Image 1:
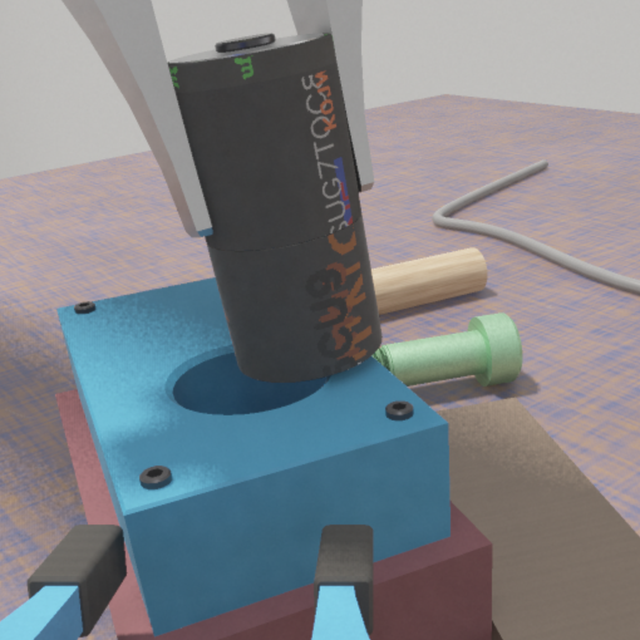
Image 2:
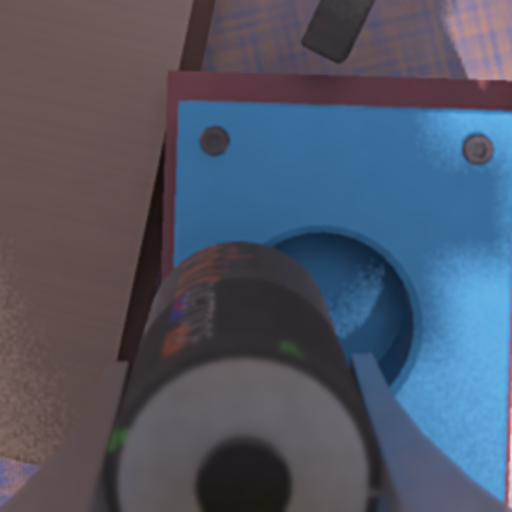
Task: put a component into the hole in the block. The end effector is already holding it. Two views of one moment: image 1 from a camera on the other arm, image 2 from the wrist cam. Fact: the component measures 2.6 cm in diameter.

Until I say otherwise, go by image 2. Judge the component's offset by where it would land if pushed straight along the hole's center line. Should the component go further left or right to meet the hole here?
right
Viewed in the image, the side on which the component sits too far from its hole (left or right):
Left
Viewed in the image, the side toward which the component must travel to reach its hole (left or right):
Right
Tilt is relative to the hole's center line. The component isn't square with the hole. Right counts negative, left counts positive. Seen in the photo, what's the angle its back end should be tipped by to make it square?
4.7°
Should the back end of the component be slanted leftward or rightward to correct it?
It should be slanted leftward.
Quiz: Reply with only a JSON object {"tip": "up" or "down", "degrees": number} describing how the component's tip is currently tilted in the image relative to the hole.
{"tip": "up", "degrees": 3.0}
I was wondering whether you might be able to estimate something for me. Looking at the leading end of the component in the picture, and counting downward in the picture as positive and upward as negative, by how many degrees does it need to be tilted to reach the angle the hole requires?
+3.0°
